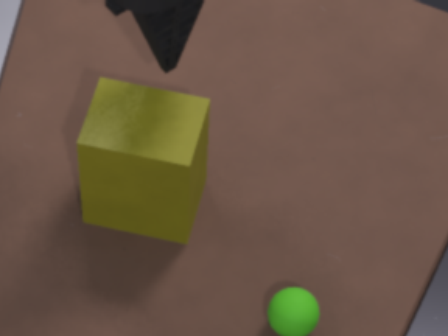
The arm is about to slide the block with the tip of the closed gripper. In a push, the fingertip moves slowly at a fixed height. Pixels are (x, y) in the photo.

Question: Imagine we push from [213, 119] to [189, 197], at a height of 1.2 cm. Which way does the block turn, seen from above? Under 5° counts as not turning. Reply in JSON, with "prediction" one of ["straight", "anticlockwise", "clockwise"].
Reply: {"prediction": "clockwise"}
